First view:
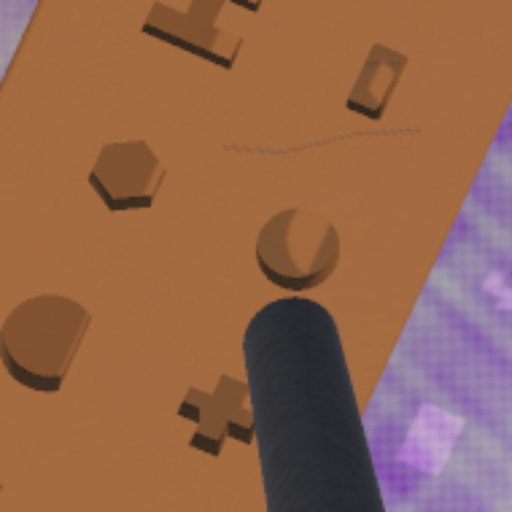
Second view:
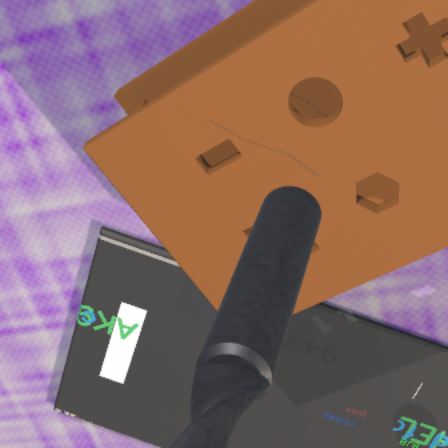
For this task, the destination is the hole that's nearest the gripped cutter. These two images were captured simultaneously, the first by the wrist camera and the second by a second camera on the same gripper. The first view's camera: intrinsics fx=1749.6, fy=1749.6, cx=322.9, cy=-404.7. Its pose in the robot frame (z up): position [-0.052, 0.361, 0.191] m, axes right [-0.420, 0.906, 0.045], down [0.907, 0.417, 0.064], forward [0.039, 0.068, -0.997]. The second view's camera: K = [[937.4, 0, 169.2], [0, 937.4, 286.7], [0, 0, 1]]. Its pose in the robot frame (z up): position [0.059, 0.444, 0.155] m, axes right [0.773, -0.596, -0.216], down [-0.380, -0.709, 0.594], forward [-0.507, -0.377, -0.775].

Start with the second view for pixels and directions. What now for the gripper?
Tilt the gripped cutter's back end 4° right and 3° to the far side, pivoting on its leading end. Shift the gripped cutter 4 mm to the near side. Then push it straight in.
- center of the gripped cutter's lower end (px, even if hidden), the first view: (290, 338)
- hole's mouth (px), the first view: (298, 249)
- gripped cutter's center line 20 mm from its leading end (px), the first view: (318, 476)
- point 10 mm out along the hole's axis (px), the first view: (301, 296)
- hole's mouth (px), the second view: (315, 102)
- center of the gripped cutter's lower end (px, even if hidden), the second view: (292, 210)
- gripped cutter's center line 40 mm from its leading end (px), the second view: (224, 400)
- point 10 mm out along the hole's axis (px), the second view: (308, 133)
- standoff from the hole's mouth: 25 mm
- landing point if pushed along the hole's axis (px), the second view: (310, 124)
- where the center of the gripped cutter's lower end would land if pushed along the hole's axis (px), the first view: (283, 215)
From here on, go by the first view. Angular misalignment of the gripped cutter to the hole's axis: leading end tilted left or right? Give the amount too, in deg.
left, 4°
